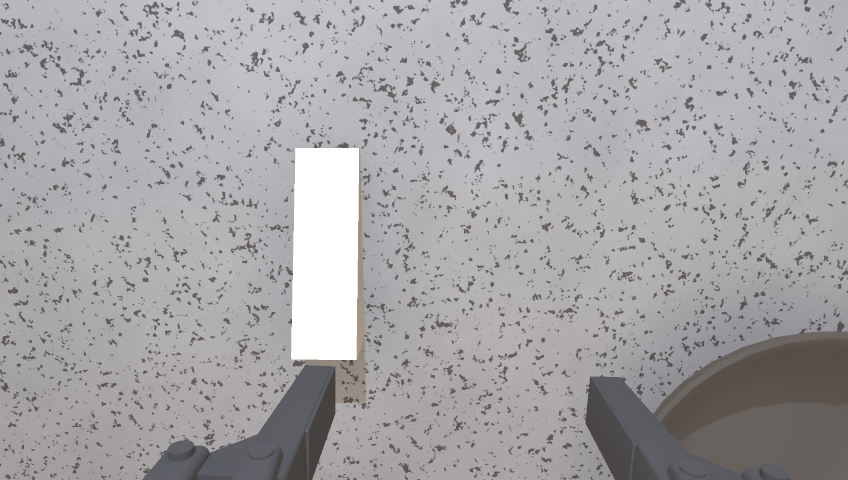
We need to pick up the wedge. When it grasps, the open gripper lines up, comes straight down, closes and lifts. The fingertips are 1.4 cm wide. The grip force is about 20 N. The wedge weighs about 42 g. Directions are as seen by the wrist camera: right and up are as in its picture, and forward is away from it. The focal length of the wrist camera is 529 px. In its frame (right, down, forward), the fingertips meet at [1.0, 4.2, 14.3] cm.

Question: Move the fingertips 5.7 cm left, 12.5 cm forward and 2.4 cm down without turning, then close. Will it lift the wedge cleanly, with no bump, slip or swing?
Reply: No.
